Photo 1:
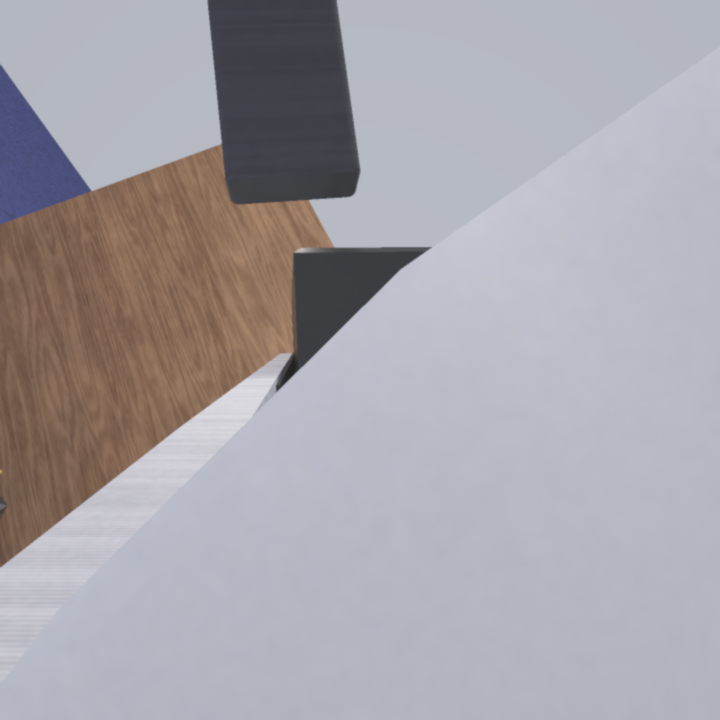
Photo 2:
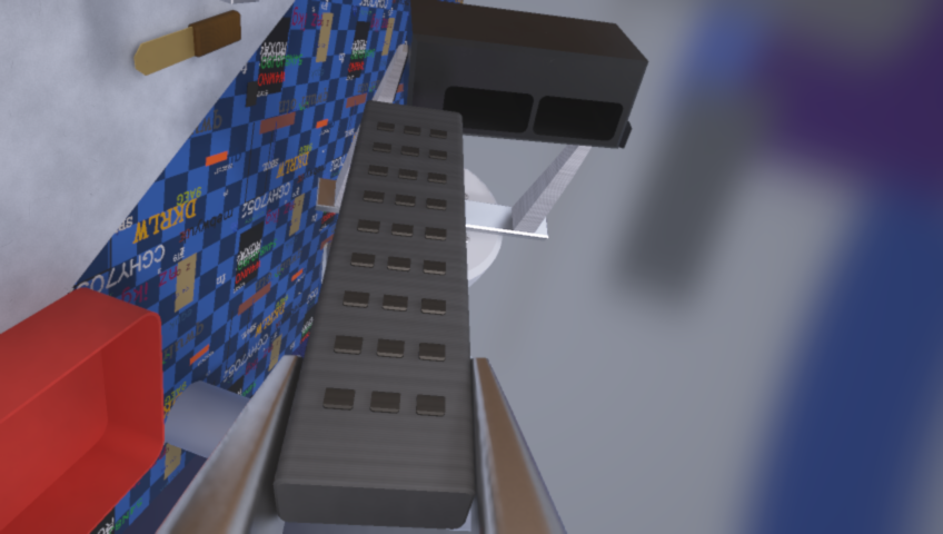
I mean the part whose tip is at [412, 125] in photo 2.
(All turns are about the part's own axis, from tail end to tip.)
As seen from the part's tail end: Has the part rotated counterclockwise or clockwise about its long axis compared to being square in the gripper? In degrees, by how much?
clockwise, 6°

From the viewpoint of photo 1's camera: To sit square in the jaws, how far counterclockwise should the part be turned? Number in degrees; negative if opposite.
-6

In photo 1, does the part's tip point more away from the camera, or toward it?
toward
